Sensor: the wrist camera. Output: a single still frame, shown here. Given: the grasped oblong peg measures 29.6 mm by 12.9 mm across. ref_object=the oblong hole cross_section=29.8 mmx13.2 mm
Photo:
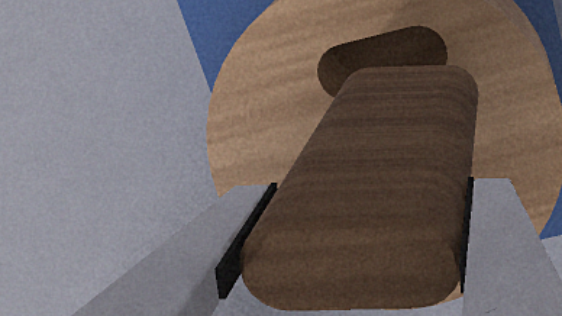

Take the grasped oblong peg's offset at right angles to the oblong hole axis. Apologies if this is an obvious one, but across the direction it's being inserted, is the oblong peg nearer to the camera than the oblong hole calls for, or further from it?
further
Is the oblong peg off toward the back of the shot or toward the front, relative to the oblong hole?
Toward the back
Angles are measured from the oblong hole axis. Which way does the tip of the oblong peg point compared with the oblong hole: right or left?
Right
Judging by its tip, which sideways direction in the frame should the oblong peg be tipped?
Left
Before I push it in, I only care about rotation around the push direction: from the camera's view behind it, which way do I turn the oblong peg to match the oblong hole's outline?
Counterclockwise
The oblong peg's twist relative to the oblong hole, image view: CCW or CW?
CW
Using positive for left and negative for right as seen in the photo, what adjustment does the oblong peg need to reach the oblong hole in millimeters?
+8 mm
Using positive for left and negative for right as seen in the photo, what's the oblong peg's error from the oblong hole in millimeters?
-8 mm
